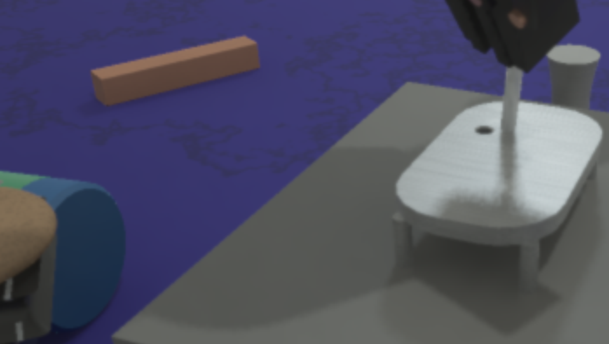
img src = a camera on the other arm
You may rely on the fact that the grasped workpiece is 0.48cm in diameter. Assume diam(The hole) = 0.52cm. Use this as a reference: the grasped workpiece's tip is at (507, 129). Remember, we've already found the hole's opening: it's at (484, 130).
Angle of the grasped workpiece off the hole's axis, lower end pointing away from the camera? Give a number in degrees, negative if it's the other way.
6

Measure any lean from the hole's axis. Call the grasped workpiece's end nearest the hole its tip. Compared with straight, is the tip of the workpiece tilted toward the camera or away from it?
The tip is tilted 6° away from the camera.

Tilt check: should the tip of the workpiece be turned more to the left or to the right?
right

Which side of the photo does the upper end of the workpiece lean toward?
The right.
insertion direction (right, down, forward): [-0.03, 0.87, 0.50]
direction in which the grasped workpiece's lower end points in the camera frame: [-0.11, 0.81, 0.58]
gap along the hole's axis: 0 mm
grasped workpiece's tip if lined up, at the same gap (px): (484, 128)
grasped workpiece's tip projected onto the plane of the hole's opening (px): (507, 131)
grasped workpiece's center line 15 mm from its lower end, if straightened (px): (508, 84)
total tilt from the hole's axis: 7 degrees
